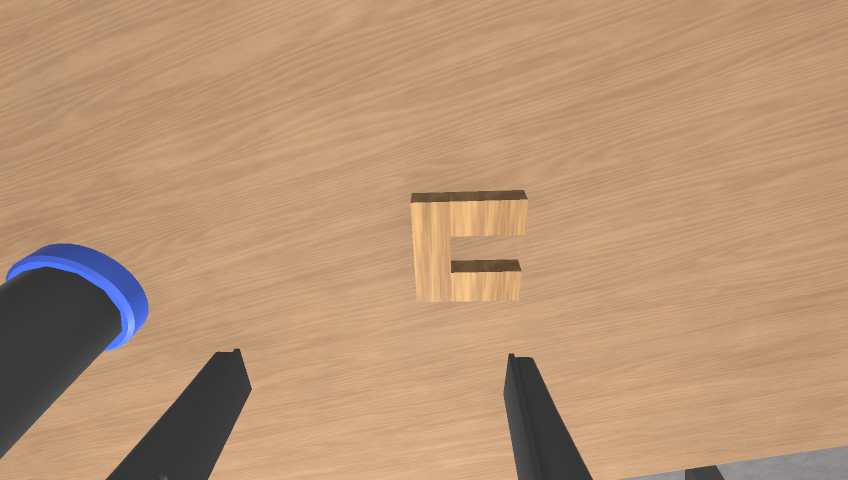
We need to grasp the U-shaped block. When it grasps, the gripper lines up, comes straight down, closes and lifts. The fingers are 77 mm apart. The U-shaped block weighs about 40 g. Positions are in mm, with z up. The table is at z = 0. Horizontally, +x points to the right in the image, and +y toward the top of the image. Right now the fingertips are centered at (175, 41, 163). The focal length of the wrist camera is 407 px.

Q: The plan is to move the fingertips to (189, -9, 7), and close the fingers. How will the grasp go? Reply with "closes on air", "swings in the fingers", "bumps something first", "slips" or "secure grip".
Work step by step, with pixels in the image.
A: Open fingertips: (373, 247) and (485, 249)
Their height above the table: 7 mm
Way in: clear.
The fingers overlap it by 8 mm from their tips.
Width at the pads: 24 mm
Once gripped, the pads press on it head-on.
Weight: about 40 g
Center of mass: (461, 249), 21 mm horizontally from the middle of where it's gripped
The pads can hold that.
Answer: secure grip
